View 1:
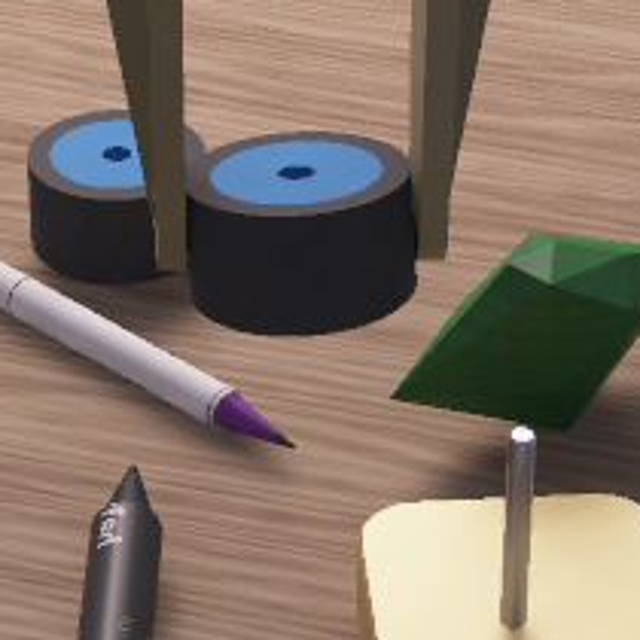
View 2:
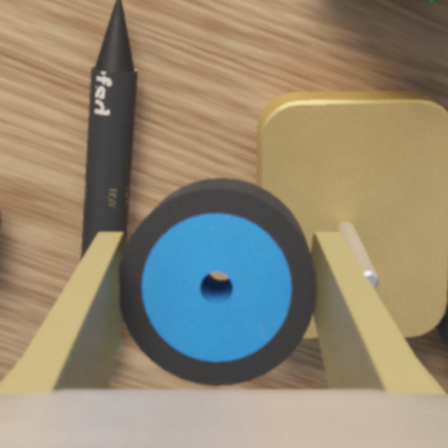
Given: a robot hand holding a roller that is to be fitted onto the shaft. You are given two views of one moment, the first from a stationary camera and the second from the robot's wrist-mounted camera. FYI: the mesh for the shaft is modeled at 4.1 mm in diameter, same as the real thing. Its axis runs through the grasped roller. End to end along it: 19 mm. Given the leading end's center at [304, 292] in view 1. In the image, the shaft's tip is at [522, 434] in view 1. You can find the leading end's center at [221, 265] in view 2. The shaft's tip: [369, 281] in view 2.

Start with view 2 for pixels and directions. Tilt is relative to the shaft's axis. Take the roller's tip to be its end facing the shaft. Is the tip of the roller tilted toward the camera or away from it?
away
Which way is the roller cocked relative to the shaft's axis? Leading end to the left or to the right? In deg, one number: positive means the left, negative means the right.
0
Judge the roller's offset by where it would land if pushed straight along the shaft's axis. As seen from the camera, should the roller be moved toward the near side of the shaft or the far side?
far
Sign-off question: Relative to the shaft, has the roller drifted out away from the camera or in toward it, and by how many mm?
In toward the camera, 18.4 mm
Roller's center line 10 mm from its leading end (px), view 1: [300, 228]
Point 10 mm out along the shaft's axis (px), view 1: [524, 377]
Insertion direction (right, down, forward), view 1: [-0.03, 0.85, 0.53]
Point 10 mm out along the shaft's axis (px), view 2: [378, 300]
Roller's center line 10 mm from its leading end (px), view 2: [219, 276]
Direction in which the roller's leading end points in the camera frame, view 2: [0.05, -0.07, 1.00]
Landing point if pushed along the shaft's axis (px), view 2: [221, 232]
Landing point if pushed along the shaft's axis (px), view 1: [303, 400]
